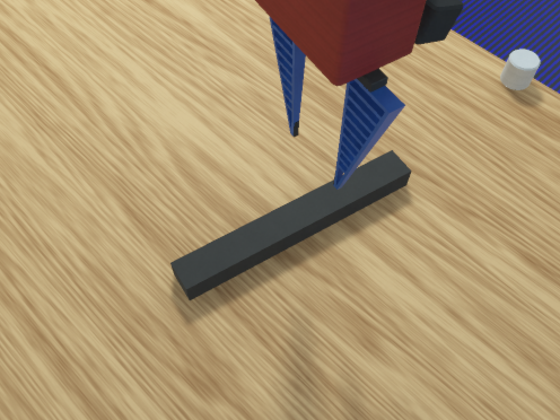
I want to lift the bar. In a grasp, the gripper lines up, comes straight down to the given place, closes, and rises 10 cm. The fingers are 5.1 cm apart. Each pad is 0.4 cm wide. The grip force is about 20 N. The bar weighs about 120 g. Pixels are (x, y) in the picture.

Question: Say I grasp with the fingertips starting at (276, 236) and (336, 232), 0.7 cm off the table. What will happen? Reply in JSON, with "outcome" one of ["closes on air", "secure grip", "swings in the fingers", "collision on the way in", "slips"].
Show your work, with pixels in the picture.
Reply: Way in: a finger hits the bar at (276, 230).
Answer: {"outcome": "collision on the way in"}
